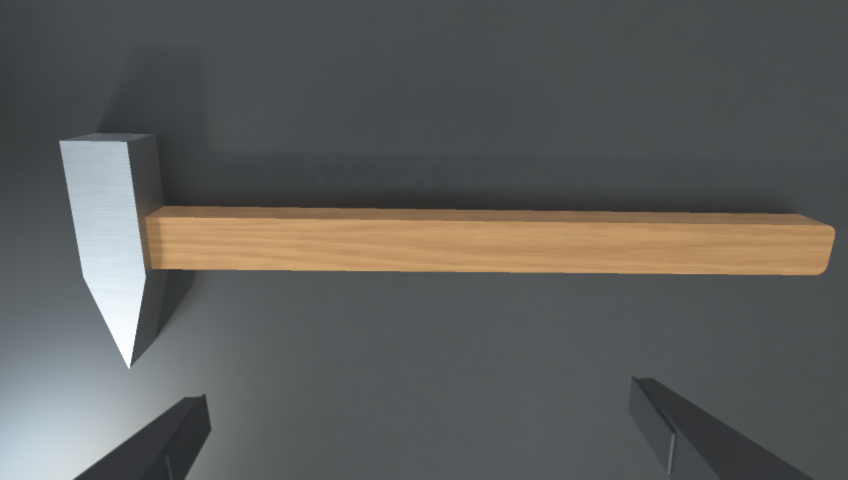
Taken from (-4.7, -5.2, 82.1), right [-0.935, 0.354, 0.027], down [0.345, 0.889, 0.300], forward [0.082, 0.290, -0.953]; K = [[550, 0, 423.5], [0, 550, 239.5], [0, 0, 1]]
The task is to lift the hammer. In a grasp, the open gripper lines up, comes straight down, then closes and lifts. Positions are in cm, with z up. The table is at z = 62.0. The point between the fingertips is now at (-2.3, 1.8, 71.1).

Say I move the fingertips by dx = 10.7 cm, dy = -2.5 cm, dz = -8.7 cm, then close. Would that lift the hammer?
Yes

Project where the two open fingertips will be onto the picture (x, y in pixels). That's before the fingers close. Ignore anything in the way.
(4, 313) and (258, 303)

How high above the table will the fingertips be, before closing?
0.4 cm

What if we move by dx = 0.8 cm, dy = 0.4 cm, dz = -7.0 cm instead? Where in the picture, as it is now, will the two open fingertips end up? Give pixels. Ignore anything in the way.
(263, 308) and (536, 297)
